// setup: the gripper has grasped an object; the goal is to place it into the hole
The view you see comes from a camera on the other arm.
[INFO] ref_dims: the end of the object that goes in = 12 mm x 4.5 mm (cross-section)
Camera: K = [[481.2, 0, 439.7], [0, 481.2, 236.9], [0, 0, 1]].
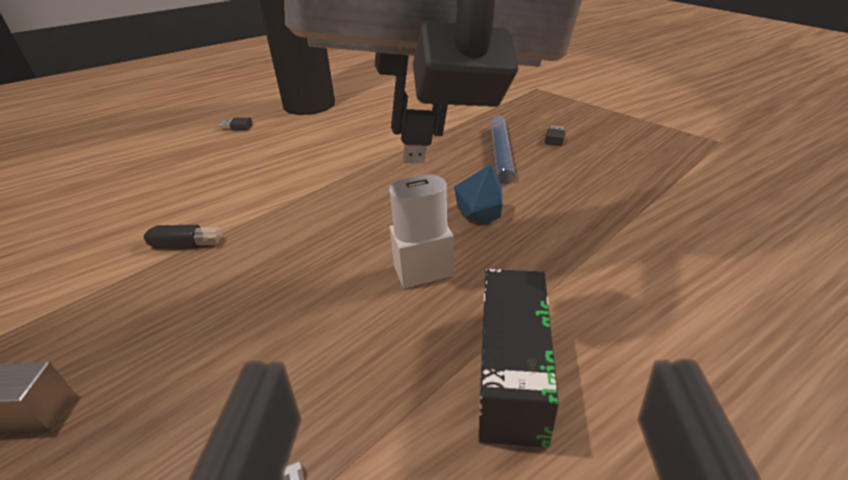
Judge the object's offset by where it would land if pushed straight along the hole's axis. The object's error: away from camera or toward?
Away from the camera.
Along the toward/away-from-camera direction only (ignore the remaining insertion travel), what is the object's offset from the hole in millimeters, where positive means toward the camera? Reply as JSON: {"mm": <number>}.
{"mm": -7}
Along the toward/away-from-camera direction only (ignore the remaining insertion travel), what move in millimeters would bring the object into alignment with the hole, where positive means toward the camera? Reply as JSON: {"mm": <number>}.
{"mm": 7}
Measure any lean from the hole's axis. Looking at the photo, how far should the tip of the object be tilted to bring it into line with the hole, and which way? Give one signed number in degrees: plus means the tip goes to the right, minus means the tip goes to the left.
11°
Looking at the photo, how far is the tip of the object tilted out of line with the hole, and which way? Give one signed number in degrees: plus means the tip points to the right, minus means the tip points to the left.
-11°
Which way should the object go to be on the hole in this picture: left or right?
right
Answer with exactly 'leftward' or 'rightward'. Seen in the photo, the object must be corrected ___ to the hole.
rightward
